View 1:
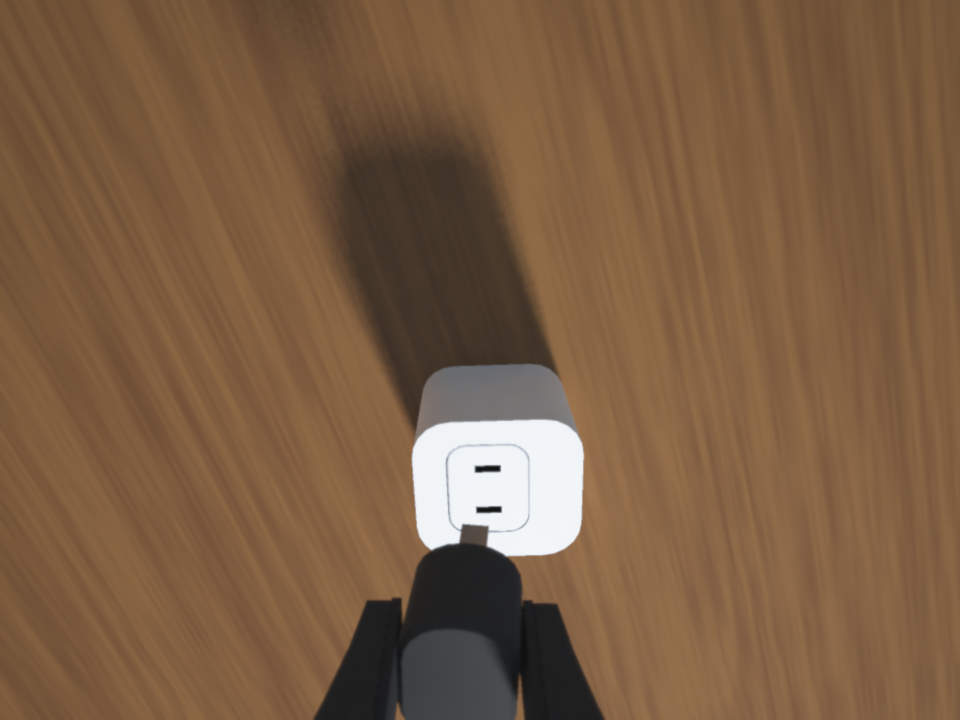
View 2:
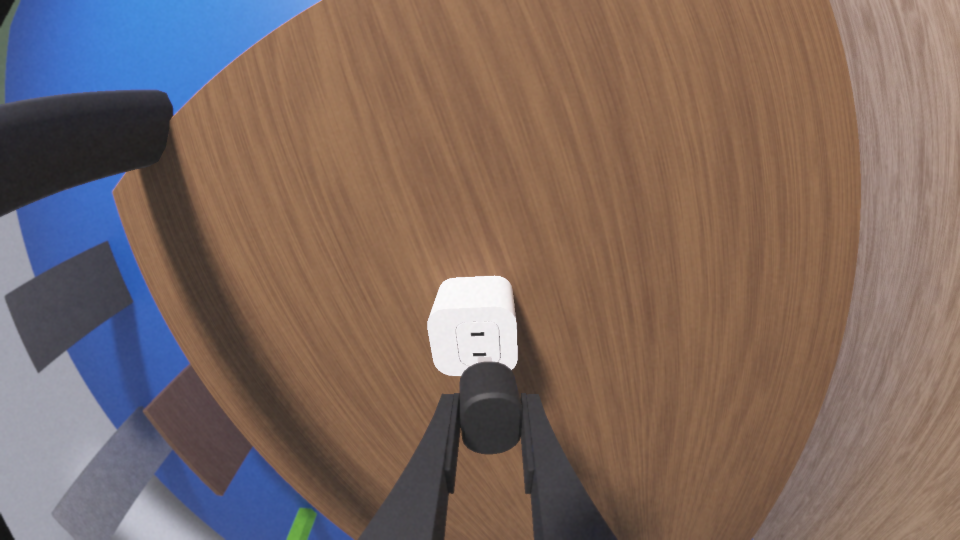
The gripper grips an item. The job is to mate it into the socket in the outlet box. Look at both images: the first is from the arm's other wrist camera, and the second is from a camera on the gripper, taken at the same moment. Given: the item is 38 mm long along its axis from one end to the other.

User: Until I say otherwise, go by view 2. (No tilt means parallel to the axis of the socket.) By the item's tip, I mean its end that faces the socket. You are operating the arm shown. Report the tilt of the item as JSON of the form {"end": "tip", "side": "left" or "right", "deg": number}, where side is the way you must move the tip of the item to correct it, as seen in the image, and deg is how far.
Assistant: {"end": "tip", "side": "right", "deg": 5.2}

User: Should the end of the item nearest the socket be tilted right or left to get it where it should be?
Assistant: right

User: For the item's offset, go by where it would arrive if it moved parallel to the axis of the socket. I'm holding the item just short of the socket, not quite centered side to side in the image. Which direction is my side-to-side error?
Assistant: Rightward.

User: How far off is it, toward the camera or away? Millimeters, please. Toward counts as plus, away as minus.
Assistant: +1.8 mm

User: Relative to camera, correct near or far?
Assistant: Far

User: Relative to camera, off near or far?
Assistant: Near

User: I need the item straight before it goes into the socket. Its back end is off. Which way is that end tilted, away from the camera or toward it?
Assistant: Toward the camera.

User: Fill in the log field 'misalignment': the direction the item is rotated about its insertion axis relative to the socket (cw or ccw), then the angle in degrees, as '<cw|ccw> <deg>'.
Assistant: cw 3.3

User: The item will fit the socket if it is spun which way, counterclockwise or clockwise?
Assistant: counterclockwise

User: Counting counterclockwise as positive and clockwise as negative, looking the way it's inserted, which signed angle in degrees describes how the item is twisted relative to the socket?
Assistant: -3.3°
